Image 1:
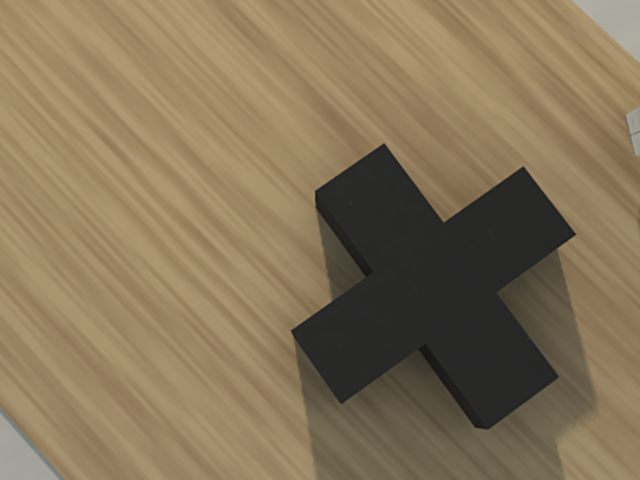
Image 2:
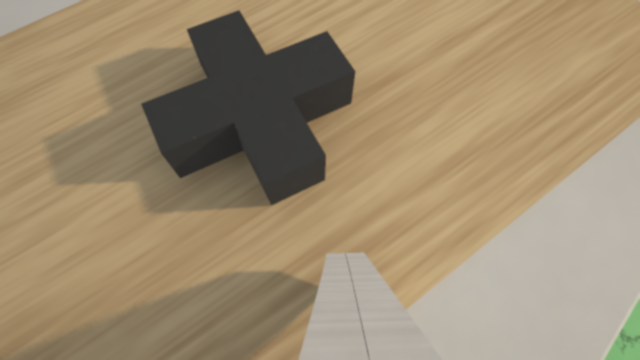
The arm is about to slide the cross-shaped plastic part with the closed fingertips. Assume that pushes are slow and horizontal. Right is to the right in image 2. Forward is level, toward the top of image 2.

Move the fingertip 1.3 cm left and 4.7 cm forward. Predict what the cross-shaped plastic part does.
It slides, and turns counterclockwise by about 5° (seen from above).

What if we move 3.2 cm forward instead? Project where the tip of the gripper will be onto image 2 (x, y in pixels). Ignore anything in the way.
(342, 181)
